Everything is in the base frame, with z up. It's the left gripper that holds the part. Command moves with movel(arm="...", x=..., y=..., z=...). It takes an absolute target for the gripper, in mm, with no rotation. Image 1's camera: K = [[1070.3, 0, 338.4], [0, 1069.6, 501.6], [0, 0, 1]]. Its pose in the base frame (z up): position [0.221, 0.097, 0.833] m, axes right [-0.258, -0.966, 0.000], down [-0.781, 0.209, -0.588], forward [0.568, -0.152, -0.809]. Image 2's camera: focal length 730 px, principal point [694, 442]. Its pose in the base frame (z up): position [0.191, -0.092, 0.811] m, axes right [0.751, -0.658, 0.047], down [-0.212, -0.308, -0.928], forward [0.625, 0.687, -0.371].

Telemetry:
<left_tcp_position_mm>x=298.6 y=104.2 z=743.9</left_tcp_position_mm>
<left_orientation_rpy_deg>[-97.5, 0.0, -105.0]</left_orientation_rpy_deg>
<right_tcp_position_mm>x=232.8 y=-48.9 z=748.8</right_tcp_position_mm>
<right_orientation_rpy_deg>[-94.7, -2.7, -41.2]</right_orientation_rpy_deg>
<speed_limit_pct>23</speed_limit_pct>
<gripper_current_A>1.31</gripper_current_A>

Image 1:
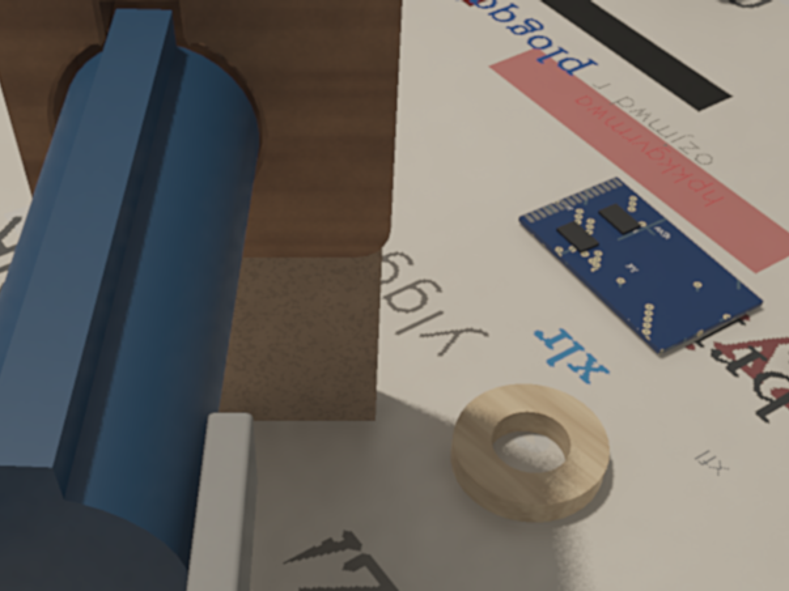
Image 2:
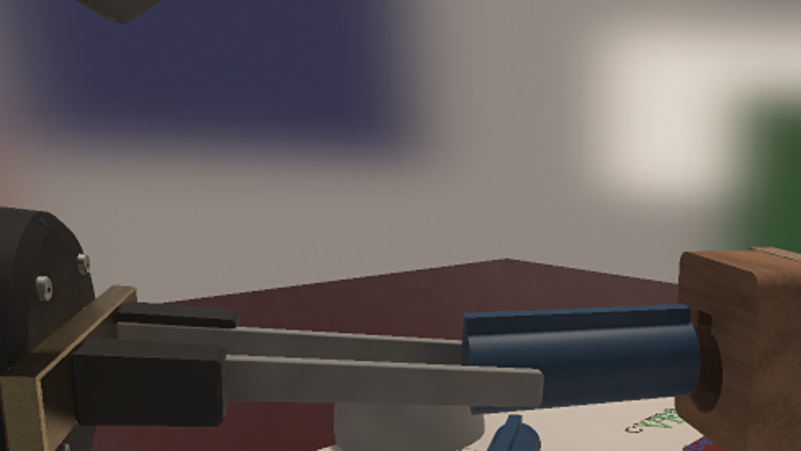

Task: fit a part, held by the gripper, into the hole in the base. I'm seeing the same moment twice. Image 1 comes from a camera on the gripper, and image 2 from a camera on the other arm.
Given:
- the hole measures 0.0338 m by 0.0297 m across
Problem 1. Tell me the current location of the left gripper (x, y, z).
x=298.6 y=104.2 z=743.9
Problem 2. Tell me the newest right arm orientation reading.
[-94.7, -2.7, -41.2]
